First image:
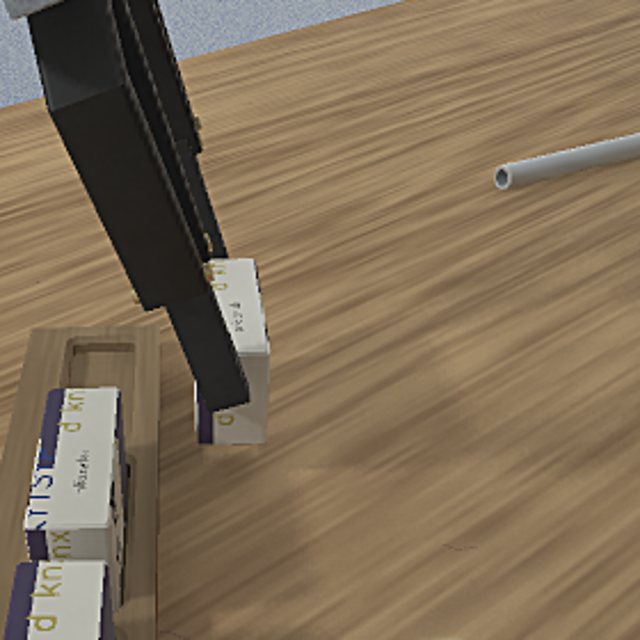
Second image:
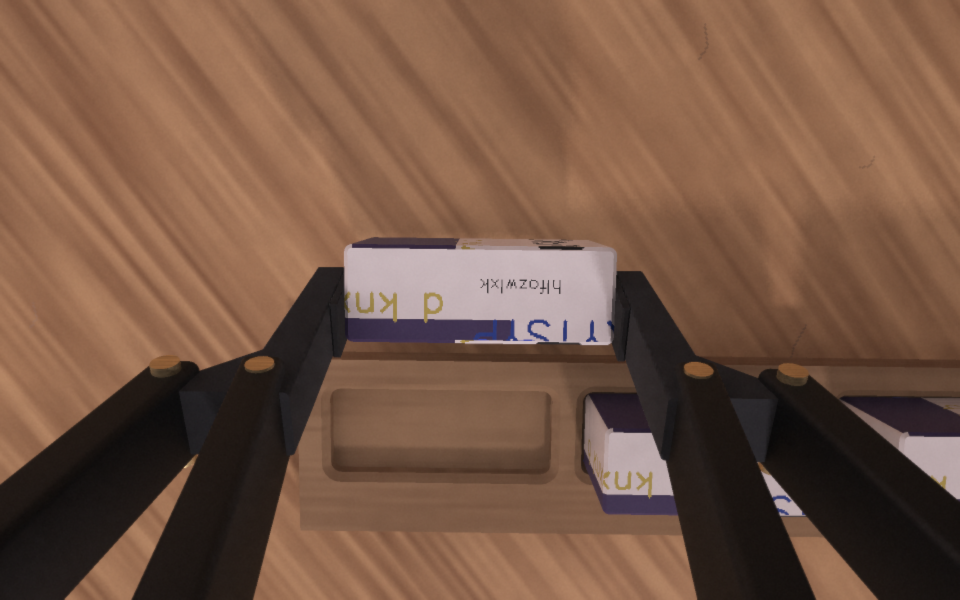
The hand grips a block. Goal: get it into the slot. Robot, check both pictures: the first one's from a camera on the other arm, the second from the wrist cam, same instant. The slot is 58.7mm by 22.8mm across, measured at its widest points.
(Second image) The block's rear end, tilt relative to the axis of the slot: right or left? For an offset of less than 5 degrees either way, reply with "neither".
neither

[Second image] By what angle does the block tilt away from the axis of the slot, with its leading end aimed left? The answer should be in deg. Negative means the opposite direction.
0

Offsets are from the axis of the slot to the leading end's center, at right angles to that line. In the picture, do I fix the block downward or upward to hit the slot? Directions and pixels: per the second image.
Fix it downward in the picture.

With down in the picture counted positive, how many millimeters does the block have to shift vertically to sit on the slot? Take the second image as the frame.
41.3 mm
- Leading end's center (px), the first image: [226, 390]
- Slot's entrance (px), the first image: [99, 385]
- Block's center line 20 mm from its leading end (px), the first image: [227, 336]
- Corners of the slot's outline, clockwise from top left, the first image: [72, 339], [136, 337], [131, 439], [56, 440]
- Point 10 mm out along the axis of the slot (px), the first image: [97, 359]
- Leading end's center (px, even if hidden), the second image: [480, 279]
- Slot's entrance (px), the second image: [440, 434]
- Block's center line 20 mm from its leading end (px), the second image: [480, 288]
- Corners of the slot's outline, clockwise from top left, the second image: [328, 390], [553, 393], [551, 477], [329, 474]
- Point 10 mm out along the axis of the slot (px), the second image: [438, 446]
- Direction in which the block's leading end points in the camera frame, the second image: [0.00, -0.13, 0.99]
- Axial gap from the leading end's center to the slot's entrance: 3.5 mm
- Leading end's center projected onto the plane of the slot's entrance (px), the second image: [480, 278]
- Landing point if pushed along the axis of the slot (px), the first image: [226, 399]

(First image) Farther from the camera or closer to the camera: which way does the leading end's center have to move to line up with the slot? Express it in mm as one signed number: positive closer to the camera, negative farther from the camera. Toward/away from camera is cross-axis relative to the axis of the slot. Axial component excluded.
-11.0

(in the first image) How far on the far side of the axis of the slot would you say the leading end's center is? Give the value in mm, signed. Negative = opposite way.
-11.0
